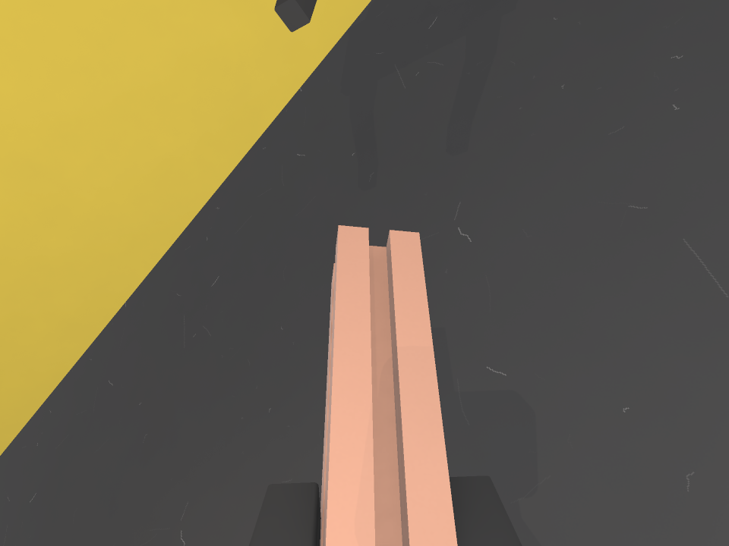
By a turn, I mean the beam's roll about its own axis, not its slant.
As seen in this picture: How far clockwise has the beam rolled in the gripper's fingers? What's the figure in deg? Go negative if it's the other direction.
8.0
